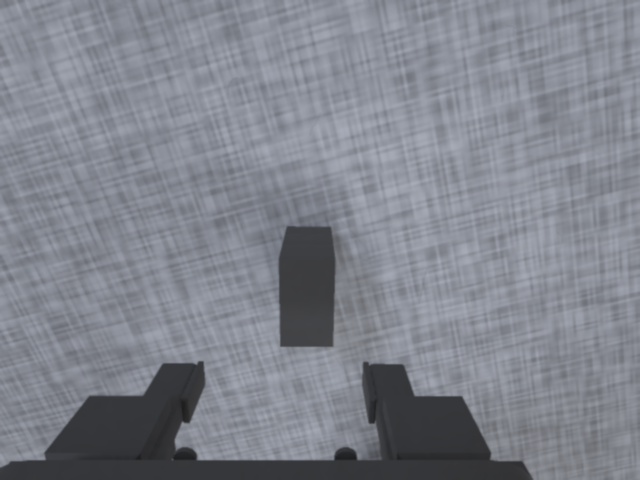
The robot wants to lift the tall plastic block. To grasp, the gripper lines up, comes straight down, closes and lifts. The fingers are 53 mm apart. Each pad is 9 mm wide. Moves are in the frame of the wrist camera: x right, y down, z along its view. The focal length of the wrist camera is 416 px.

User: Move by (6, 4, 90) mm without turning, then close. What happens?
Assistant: It's held firmly, and lifts cleanly.

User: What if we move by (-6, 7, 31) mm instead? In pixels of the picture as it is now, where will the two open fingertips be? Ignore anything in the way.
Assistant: (212, 364) and (341, 364)

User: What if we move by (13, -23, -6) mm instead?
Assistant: (239, 307) and (403, 308)

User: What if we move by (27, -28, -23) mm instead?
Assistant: (279, 297) and (466, 298)

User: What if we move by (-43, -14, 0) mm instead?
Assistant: (77, 331) and (235, 331)

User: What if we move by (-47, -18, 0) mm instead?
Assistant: (66, 318) and (224, 318)

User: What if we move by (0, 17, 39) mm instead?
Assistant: (230, 383) and (352, 383)

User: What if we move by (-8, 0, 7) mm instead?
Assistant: (189, 366) and (339, 366)
